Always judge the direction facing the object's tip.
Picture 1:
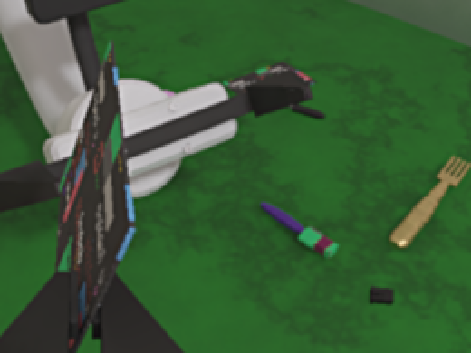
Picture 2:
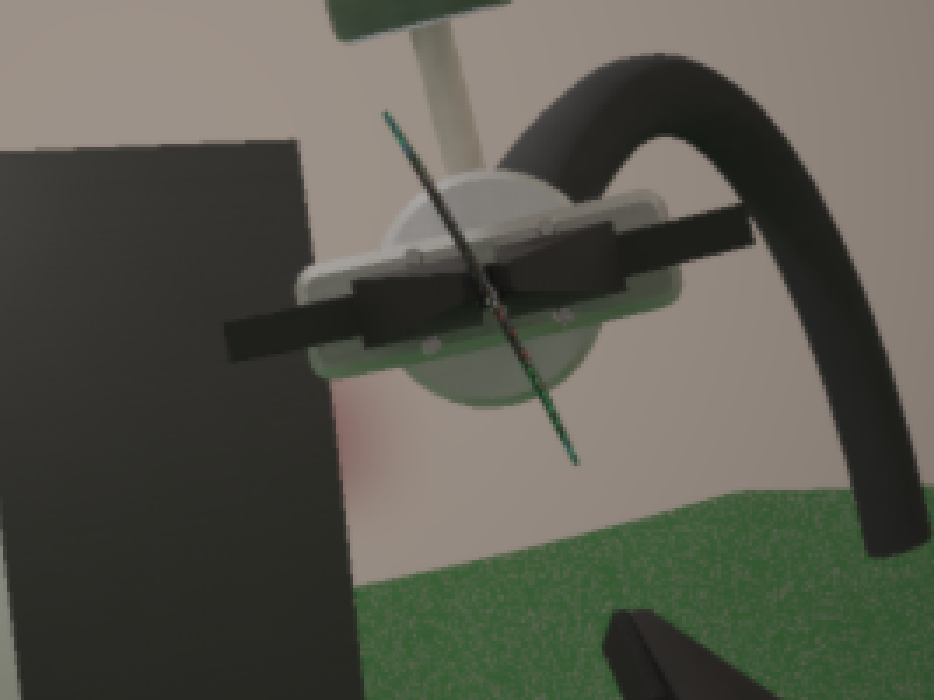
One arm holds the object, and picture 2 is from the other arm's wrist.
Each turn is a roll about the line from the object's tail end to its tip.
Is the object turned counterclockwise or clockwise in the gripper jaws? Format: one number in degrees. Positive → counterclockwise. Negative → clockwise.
17
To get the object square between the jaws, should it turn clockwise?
Yes
